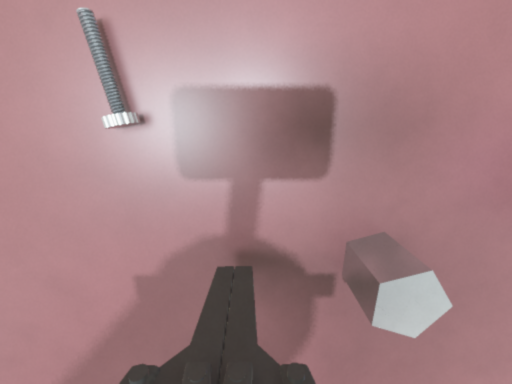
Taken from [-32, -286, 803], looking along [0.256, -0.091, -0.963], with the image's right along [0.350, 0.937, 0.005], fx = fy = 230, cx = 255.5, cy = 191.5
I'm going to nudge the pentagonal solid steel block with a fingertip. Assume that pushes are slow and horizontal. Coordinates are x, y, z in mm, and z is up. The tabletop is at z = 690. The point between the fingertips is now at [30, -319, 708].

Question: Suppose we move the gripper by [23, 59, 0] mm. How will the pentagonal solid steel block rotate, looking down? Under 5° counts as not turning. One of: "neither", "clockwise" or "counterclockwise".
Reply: neither

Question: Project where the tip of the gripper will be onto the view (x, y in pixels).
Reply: [365, 278]

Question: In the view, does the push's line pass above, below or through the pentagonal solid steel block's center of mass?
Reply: Through it
